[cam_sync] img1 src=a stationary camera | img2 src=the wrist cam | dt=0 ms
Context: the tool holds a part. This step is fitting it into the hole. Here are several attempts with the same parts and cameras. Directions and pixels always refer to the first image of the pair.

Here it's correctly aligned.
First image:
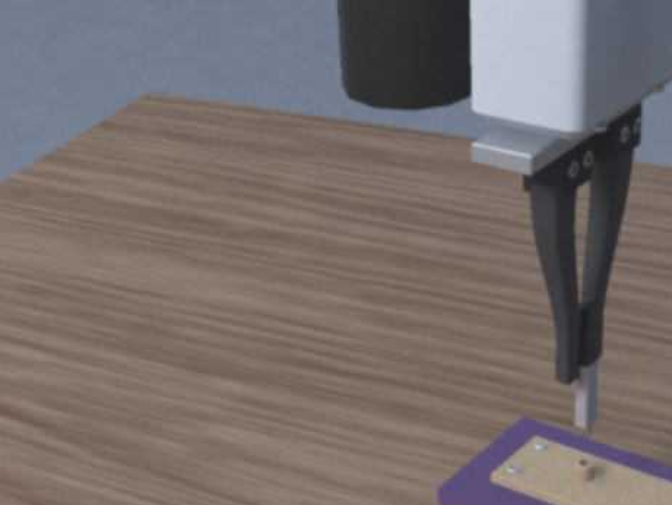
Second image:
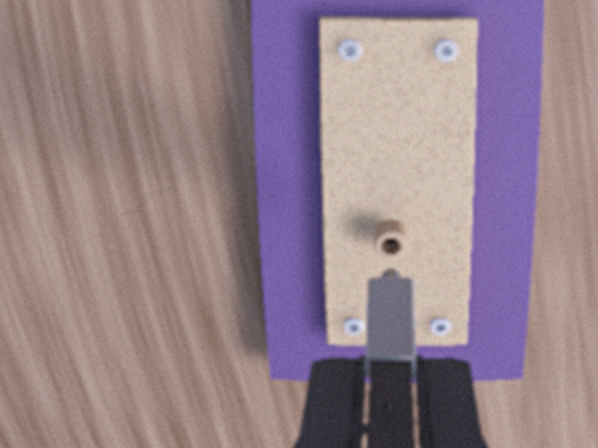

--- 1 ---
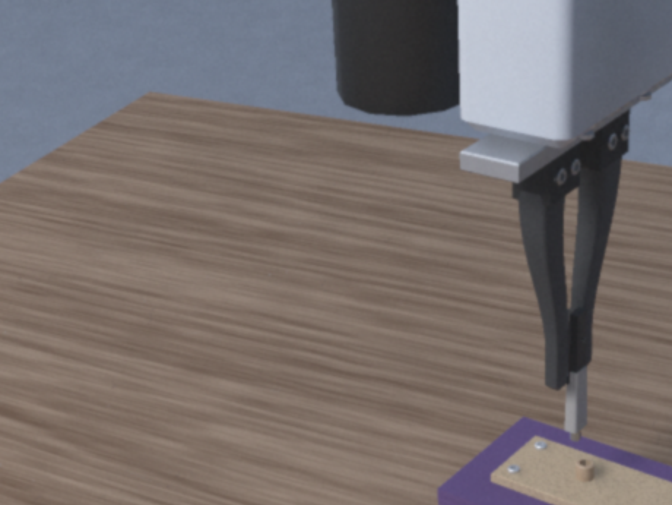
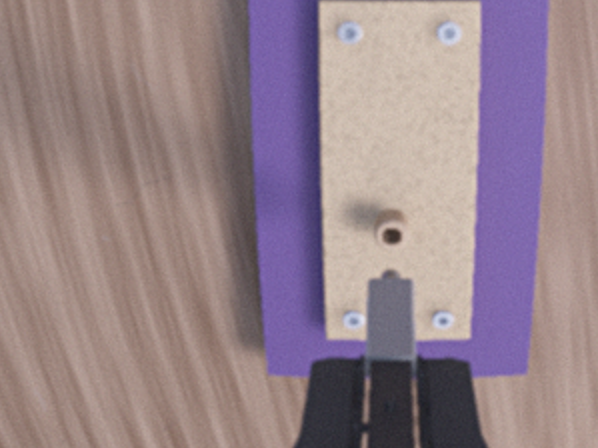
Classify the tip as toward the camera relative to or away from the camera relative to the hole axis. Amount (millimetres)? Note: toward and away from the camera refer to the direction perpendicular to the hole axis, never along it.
Away, 2 mm
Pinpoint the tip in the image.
(575, 438)
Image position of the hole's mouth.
(585, 462)

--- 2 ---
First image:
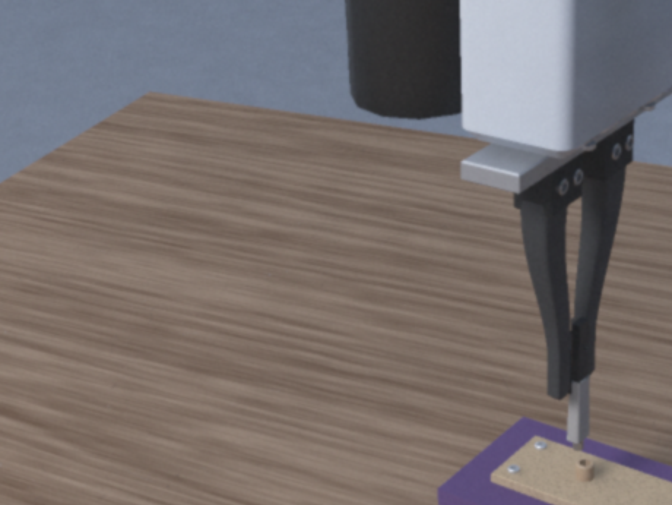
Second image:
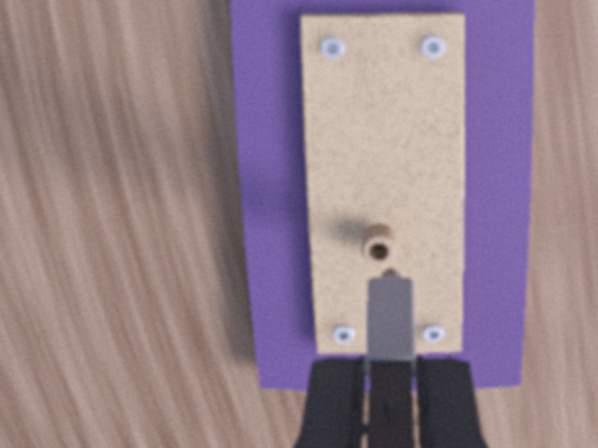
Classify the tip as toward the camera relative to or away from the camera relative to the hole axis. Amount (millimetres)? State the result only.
Toward, 1 mm
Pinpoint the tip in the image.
(578, 448)
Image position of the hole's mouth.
(585, 462)

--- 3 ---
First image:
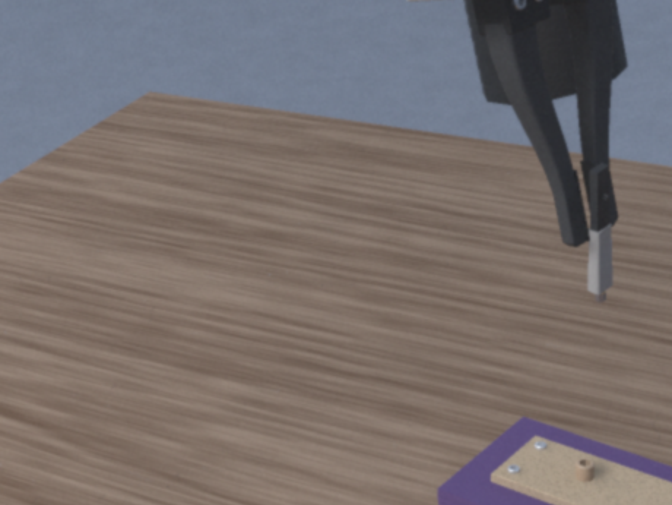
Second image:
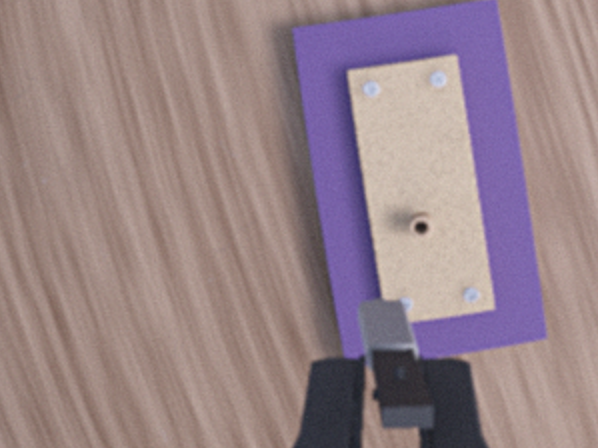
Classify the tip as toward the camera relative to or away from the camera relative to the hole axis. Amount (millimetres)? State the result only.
Away, 7 mm
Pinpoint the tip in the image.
(600, 299)
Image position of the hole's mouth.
(585, 462)

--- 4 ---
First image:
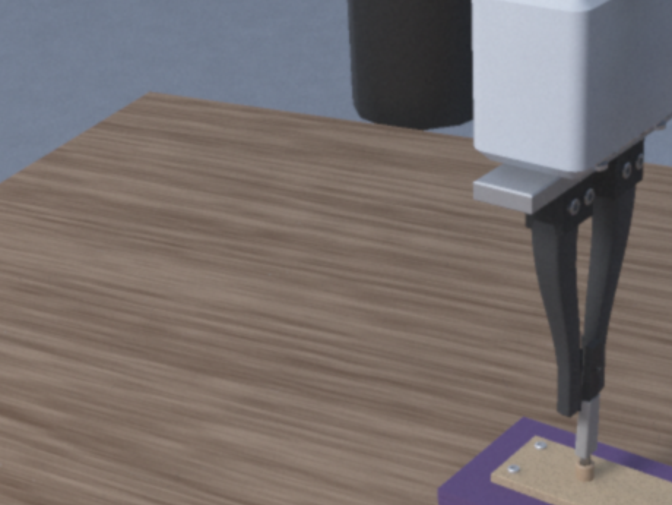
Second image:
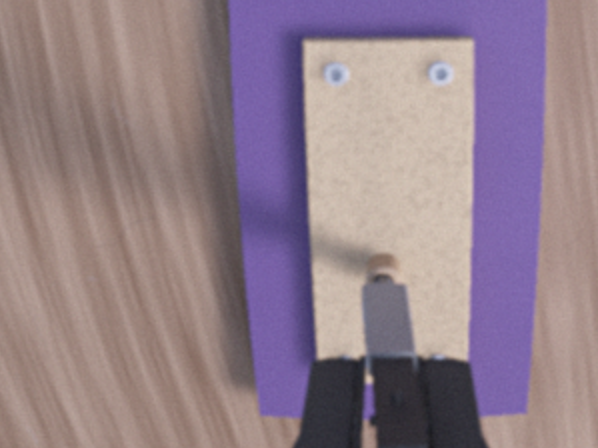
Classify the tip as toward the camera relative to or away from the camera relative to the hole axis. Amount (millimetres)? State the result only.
0 mm
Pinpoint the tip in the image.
(585, 461)
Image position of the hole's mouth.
(585, 462)
